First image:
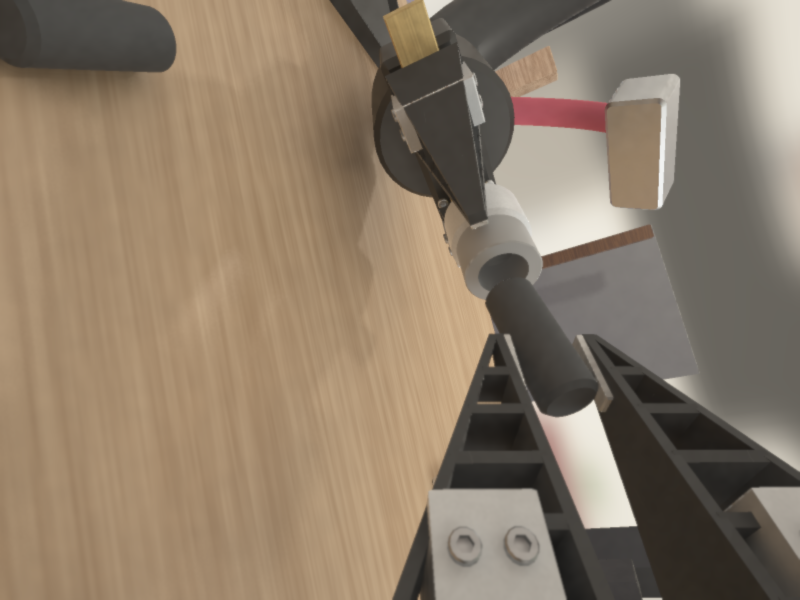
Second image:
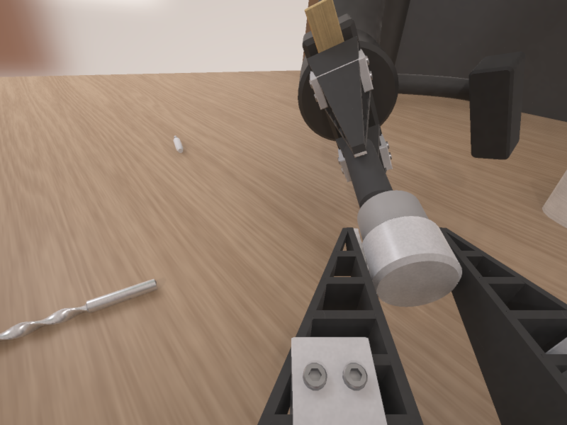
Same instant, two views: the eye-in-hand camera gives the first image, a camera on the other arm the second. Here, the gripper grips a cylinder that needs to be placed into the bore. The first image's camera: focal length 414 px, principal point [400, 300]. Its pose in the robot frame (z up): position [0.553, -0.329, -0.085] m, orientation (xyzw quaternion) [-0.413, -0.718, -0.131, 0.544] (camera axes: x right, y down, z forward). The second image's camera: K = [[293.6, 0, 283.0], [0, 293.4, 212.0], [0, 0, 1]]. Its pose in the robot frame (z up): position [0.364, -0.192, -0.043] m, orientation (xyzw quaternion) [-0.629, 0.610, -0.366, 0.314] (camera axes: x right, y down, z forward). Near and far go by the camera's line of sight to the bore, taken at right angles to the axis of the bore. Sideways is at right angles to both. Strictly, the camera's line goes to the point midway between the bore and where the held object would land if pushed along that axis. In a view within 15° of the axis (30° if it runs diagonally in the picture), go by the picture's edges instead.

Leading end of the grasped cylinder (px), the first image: [507, 293]
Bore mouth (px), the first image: [503, 273]
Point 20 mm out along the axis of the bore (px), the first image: [522, 320]
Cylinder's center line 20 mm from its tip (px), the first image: [536, 343]
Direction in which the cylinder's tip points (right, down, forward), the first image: [-0.21, -0.68, 0.71]
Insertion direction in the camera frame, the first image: [-0.07, -0.69, 0.72]
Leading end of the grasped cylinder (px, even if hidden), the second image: [378, 205]
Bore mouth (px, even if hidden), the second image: [388, 214]
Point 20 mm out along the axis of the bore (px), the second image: [376, 184]
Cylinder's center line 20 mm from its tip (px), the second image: [366, 173]
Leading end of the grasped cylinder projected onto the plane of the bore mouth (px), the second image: [382, 216]
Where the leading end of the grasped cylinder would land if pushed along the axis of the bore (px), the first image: [501, 279]
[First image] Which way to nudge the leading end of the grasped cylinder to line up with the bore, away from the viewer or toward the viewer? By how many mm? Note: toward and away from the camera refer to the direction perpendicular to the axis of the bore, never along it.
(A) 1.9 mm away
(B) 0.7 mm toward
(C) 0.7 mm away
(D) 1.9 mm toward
D
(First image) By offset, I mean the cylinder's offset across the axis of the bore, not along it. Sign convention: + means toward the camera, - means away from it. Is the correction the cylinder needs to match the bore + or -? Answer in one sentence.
The correction is +.
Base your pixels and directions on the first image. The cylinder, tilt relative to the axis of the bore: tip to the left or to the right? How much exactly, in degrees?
7 degrees left
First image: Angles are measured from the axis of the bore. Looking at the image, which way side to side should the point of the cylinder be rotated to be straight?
Right
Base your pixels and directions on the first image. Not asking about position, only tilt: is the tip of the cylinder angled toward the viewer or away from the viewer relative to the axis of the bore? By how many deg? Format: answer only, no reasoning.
3 degrees toward
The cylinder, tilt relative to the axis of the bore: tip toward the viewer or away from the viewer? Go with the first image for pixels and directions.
Toward
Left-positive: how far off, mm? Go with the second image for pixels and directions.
2.2 mm
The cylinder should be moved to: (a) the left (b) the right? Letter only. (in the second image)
b
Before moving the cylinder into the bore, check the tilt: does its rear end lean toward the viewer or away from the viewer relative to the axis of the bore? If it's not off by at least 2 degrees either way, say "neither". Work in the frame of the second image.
Toward
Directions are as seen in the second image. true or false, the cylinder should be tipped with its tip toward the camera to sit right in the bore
true
